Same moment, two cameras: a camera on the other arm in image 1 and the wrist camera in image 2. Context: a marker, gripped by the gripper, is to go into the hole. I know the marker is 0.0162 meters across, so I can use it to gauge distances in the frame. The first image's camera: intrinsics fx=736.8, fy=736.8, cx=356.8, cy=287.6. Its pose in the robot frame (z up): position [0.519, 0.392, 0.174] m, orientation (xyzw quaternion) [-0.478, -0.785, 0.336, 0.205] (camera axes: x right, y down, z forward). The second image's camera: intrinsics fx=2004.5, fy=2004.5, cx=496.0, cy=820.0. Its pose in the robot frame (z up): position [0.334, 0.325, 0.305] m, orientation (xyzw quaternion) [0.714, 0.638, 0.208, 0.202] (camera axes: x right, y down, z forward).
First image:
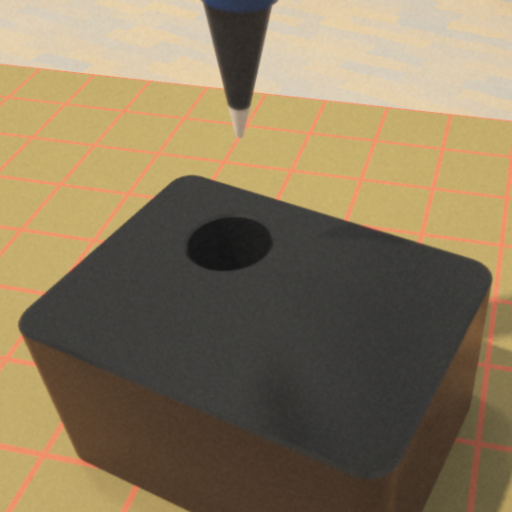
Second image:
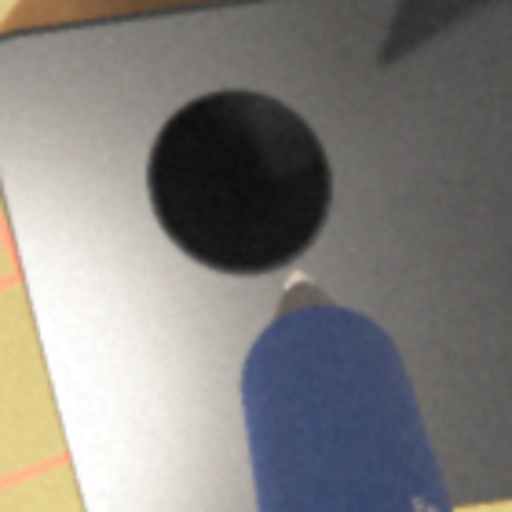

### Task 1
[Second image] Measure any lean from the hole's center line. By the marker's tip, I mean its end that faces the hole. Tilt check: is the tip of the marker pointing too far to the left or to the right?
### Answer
left
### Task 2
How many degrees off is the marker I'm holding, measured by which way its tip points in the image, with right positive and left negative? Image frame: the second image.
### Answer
-7°
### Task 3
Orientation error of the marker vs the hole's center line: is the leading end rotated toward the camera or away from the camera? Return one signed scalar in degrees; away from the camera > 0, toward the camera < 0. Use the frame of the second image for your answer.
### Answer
2
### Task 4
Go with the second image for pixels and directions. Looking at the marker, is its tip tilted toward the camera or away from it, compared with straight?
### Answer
away
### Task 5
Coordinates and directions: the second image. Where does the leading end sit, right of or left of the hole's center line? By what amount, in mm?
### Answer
9 mm right
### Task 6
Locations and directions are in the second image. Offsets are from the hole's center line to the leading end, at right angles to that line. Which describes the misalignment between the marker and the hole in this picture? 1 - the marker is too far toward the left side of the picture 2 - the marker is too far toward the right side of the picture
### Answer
2
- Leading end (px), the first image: [239, 136]
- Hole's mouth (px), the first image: [229, 241]
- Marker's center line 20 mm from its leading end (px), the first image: [238, 53]
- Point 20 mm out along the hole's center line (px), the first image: [219, 177]
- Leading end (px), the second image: [297, 278]
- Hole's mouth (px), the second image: [240, 185]
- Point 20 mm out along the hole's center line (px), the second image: [228, 234]
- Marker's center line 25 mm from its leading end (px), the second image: [316, 357]
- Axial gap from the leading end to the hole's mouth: 35 mm
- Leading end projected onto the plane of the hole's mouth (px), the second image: [309, 187]
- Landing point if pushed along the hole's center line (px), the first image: [254, 253]
